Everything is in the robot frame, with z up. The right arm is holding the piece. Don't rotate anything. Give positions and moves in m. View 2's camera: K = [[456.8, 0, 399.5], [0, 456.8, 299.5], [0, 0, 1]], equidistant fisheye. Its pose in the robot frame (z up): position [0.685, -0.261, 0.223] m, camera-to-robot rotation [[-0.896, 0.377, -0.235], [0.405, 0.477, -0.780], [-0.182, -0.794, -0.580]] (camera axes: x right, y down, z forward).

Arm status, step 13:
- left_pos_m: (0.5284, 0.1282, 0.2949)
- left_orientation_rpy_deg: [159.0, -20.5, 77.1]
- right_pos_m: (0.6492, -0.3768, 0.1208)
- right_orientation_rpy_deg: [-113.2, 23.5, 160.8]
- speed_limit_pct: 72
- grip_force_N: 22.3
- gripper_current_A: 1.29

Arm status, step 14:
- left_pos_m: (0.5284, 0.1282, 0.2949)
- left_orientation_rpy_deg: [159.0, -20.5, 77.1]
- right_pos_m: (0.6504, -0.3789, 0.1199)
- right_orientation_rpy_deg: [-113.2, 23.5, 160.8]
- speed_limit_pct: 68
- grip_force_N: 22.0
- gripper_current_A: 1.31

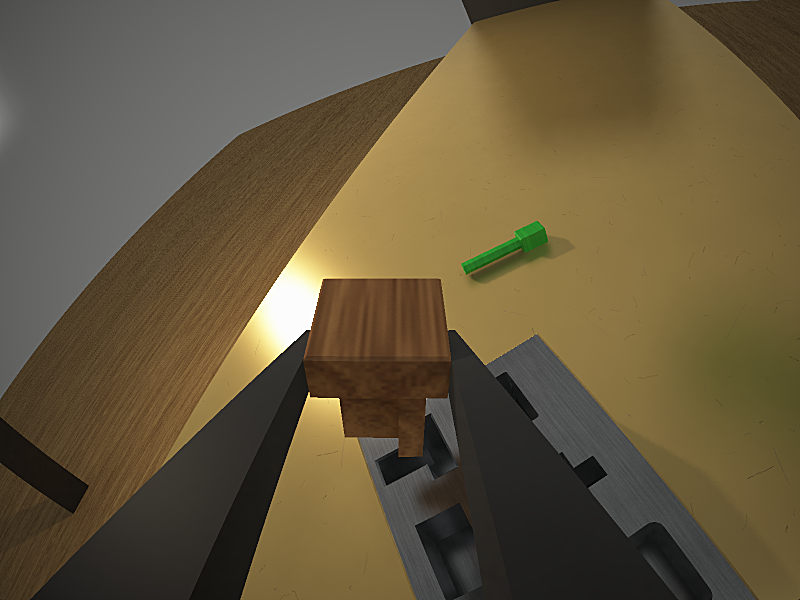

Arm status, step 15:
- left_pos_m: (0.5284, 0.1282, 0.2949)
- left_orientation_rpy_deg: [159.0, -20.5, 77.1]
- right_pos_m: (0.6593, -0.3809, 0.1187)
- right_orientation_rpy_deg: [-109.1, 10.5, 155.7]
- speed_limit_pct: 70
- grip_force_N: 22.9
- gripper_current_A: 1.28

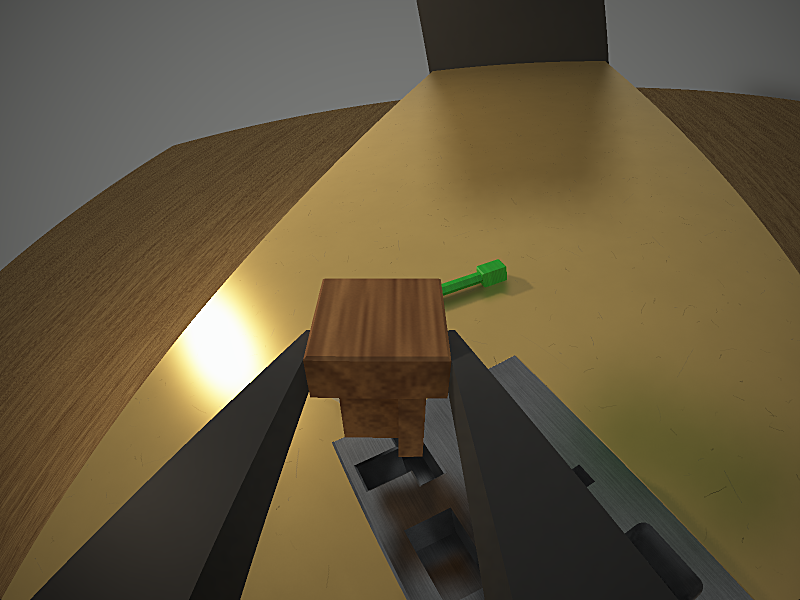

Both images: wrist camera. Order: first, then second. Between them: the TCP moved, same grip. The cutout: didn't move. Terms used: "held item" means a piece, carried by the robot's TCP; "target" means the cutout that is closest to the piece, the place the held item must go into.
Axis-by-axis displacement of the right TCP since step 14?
(0.0089, -0.0020, -0.0012)
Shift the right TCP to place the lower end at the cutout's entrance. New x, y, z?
(0.6598, -0.3817, 0.0901)
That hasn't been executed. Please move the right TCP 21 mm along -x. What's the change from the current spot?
(-0.0210, 0.0000, 0.0000)
